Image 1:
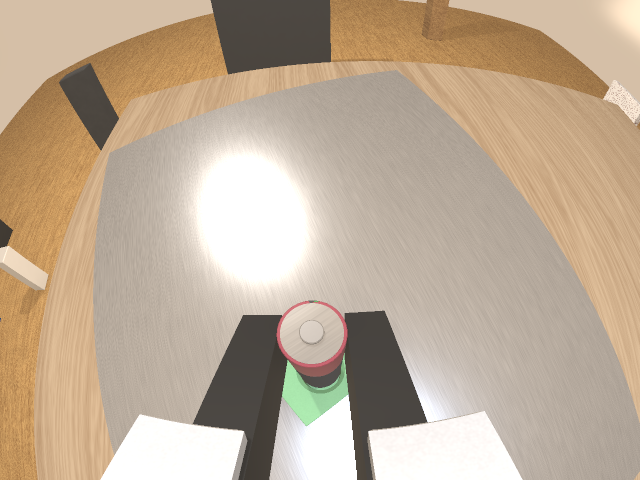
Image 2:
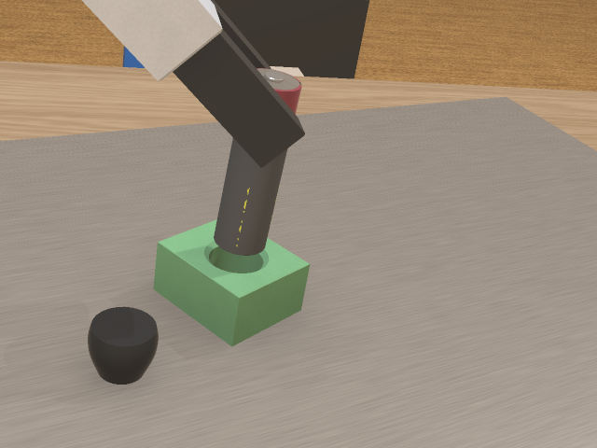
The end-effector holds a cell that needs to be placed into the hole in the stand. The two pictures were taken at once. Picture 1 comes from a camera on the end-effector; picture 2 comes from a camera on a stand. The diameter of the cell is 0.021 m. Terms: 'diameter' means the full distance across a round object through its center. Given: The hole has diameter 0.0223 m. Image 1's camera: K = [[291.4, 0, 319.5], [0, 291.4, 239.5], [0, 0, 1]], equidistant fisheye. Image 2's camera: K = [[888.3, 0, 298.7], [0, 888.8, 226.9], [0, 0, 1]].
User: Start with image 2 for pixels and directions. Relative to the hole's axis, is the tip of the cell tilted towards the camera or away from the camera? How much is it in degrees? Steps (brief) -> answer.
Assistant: If it were straight, the cell would be seen about 59° from end-on
It's seen about 60° from end-on
Its rear end leans 60 - 59 = 1° away from the camera, so its tip points towards the camera
Final answer: towards, 1°

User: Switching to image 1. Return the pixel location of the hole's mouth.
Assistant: (320, 369)

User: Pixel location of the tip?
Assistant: (320, 368)

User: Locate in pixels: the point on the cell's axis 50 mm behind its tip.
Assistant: (315, 347)

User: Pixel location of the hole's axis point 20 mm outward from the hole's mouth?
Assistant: (319, 366)

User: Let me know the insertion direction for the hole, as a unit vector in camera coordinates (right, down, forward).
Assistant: [0.03, 0.51, 0.86]

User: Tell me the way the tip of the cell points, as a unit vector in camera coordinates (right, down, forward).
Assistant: [0.04, 0.56, 0.83]

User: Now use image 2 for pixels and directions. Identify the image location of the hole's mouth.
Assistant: (236, 255)

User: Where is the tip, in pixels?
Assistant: (239, 241)

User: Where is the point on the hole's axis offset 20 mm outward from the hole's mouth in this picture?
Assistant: (242, 212)

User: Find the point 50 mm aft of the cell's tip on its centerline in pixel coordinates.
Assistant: (263, 128)

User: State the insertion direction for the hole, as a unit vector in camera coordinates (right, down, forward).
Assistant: [-0.16, 0.85, 0.50]

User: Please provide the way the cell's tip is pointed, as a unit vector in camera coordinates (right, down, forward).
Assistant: [-0.21, 0.85, 0.48]

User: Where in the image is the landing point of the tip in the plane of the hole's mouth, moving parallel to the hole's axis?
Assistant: (237, 255)

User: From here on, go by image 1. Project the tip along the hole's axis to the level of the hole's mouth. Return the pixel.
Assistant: (320, 369)
